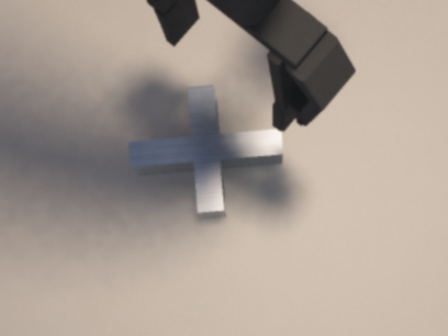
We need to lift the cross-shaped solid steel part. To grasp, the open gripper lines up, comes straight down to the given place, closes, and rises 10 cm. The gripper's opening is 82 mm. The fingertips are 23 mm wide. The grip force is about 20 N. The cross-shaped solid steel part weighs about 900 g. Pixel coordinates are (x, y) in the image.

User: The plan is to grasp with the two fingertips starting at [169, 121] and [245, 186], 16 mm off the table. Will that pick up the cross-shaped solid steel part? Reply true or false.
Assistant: true
